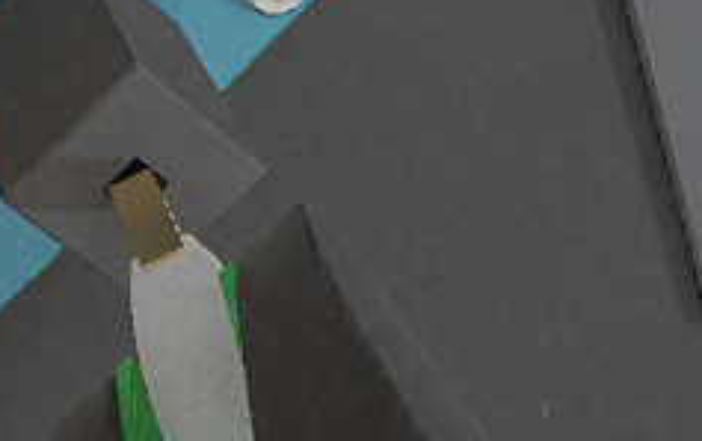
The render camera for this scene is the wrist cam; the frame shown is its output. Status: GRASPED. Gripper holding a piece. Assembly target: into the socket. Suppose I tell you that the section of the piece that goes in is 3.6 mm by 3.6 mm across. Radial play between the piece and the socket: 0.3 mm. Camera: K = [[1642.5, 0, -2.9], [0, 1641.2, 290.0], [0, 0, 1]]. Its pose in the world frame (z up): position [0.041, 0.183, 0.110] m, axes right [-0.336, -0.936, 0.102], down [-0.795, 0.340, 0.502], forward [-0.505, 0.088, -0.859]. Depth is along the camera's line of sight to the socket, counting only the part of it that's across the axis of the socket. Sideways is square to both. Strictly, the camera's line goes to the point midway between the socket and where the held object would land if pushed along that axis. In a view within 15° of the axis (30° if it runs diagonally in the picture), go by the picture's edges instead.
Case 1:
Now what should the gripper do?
Roll the piece 21.5 deg anticlockwise, as seen from its rear end. Then push it straight in.
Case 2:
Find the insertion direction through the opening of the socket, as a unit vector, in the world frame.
[0.07, 0.04, -1.00]
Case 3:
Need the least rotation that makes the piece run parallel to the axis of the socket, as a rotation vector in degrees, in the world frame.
[1, 0, 0]
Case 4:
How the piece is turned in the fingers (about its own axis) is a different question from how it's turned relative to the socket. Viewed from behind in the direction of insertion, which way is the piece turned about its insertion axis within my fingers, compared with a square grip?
Clockwise
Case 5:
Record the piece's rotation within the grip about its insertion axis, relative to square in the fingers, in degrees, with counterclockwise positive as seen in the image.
-21.5°
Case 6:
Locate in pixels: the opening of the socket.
(135, 187)
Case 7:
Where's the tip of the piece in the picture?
(137, 193)
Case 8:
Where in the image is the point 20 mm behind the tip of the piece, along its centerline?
(197, 334)
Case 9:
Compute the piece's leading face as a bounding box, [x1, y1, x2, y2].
[108, 167, 165, 219]
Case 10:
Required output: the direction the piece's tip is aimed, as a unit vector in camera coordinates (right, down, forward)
[-0.14, -0.55, 0.82]
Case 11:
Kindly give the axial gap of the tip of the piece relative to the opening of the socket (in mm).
1.3 mm
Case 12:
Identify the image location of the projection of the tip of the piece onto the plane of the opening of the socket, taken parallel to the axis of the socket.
(133, 185)
